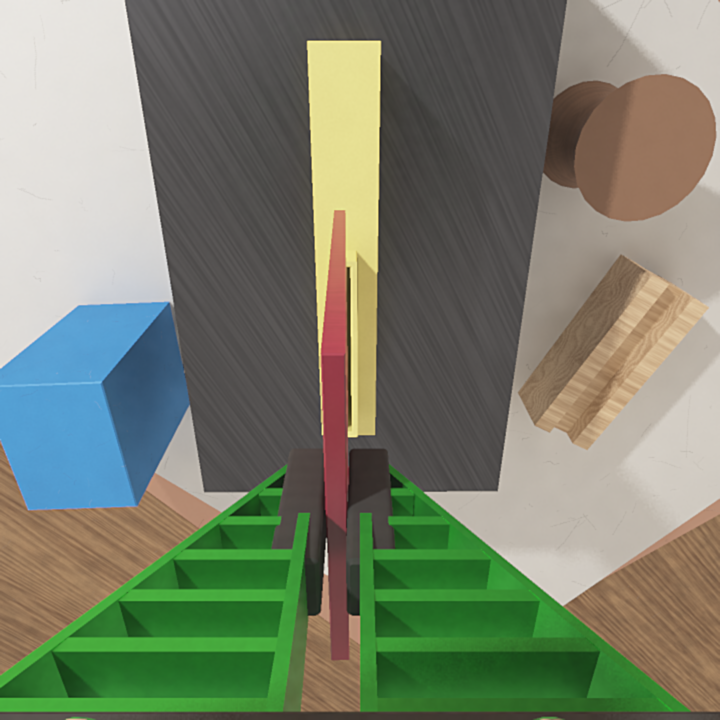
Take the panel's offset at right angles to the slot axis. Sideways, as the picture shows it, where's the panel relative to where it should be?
Too far left

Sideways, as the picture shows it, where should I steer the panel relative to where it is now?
Further right

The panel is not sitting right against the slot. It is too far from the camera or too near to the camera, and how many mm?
Too near to the camera, by 17.4 mm.

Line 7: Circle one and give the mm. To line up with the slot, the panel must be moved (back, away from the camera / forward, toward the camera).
Back, away from the camera, 17.4 mm

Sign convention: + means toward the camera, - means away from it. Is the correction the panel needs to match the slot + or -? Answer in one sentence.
The correction is -.
